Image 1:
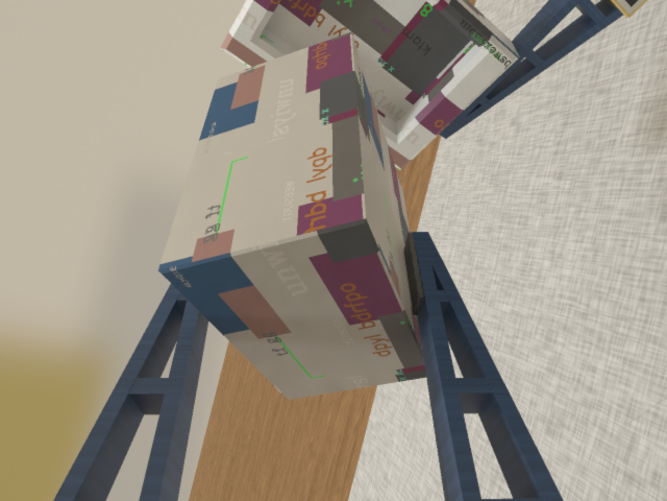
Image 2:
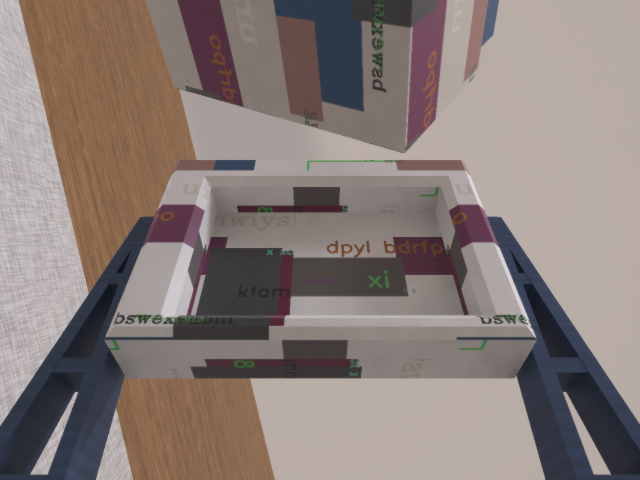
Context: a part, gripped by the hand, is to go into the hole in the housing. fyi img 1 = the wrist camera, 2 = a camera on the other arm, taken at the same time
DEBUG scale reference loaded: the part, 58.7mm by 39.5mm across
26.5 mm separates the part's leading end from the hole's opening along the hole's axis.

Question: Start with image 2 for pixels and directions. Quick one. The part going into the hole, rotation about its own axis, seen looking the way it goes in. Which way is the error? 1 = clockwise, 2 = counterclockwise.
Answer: 1

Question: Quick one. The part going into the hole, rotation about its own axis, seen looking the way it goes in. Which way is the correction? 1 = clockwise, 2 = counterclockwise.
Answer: 2

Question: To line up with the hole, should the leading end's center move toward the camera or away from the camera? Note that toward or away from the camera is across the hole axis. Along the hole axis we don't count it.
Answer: toward

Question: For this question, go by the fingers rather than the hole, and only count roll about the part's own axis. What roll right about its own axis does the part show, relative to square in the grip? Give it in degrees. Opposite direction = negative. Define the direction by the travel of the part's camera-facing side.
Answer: 21

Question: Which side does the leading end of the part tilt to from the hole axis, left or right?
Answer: right

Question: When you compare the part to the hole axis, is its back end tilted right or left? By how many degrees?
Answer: left, 5 degrees

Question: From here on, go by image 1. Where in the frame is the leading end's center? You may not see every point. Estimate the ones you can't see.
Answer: (320, 140)

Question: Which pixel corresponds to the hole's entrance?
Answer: (369, 45)

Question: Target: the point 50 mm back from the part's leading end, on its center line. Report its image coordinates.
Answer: (318, 261)

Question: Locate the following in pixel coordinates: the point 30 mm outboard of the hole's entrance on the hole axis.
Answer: (367, 89)

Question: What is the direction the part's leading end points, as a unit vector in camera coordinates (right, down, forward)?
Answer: [-0.01, -0.74, 0.67]

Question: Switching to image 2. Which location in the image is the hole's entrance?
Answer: (327, 235)

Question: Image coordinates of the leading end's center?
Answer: (327, 77)

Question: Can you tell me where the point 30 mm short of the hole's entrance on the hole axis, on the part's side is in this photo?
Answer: (329, 116)

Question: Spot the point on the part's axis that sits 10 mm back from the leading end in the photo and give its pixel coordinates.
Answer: (323, 31)

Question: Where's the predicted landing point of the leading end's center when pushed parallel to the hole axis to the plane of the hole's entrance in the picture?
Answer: (326, 173)

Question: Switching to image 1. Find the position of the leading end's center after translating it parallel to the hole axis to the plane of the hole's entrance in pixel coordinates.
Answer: (326, 99)
